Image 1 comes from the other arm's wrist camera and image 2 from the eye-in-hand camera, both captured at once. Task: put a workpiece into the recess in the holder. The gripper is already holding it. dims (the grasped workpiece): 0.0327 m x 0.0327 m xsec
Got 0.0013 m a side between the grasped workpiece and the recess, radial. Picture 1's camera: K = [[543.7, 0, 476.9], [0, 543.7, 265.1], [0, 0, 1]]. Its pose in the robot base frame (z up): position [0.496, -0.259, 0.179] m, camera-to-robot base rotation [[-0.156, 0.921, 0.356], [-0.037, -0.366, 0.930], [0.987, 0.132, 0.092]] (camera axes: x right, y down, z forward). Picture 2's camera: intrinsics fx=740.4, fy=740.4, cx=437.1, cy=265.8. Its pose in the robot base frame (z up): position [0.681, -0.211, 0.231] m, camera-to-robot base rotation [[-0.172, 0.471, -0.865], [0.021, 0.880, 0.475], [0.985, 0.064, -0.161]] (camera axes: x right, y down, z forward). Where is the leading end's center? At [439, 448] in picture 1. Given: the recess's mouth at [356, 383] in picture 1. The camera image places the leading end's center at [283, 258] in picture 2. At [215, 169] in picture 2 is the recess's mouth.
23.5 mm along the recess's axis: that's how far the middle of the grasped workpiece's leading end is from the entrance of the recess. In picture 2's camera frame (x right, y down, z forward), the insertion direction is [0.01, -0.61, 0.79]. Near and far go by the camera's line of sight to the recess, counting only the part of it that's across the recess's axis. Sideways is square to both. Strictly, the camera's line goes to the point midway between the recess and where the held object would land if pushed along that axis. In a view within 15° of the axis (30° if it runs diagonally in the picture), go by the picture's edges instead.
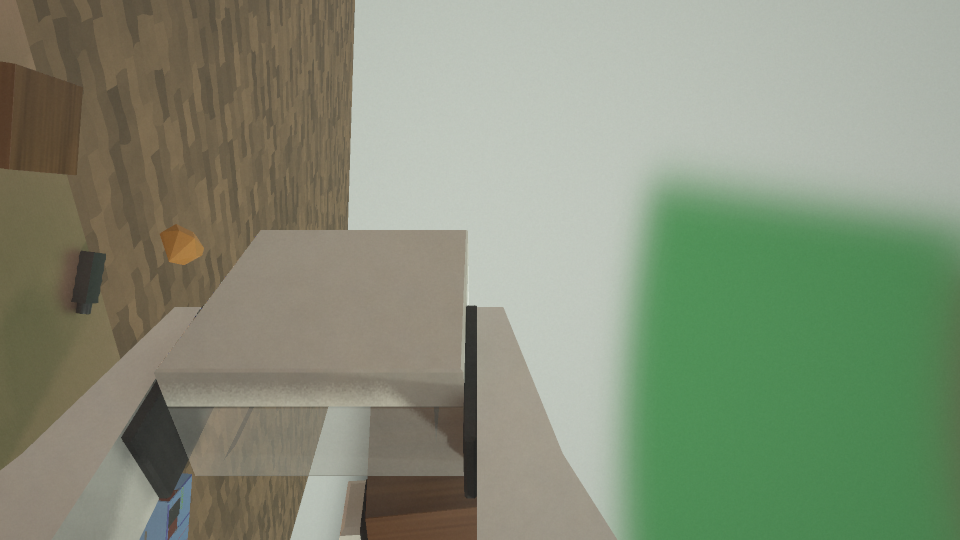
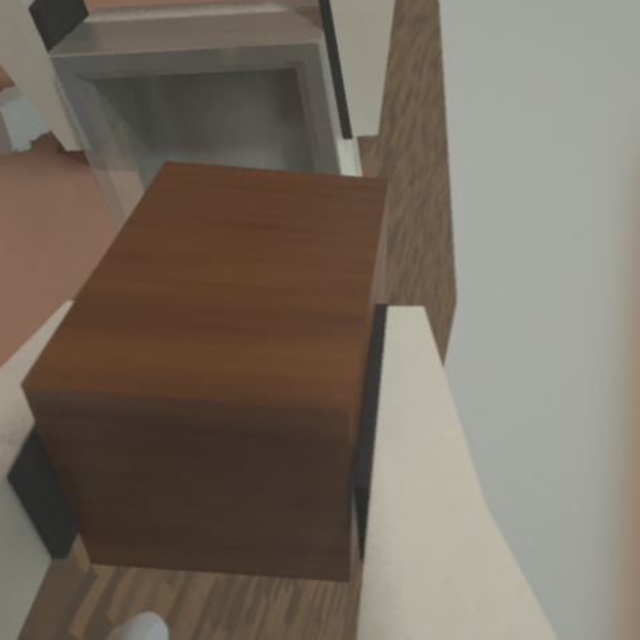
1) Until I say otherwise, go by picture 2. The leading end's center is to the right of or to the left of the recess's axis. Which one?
Right
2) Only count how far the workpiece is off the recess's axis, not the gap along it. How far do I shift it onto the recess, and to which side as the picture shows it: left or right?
16 mm to the left
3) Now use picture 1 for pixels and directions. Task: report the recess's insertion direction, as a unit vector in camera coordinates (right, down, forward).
[0.00, -0.86, -0.51]
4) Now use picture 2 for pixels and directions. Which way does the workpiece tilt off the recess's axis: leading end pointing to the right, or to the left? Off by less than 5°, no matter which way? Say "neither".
neither
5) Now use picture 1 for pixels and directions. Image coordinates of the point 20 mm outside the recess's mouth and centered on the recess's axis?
[366, 449]
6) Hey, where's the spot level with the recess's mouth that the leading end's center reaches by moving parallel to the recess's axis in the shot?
[435, 371]
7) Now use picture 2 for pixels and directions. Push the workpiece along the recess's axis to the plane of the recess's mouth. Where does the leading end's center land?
[305, 181]
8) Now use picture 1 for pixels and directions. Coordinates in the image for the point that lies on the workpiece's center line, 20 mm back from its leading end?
[440, 502]
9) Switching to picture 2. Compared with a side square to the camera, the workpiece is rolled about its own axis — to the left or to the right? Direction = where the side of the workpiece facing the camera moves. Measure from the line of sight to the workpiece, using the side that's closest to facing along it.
Left
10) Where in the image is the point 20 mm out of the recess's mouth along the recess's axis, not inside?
[185, 232]
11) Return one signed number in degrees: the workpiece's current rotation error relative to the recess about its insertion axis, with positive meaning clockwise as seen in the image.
7.6
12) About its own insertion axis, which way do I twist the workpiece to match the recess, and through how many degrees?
Counterclockwise, through 7.6 degrees.
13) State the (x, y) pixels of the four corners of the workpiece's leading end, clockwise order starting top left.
[165, 160], [389, 178], [383, 340], [194, 325]
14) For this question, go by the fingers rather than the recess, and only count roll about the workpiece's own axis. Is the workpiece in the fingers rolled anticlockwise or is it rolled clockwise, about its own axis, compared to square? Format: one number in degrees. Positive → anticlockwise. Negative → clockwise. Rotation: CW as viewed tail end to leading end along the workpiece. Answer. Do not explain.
-3.3
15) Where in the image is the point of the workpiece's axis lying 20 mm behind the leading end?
[255, 345]
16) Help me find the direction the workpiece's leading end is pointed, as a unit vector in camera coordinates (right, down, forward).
[0.03, -0.61, 0.79]
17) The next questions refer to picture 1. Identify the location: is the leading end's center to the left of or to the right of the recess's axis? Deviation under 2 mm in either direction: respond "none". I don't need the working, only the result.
Right
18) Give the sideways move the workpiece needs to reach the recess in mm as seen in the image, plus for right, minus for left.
-16 mm
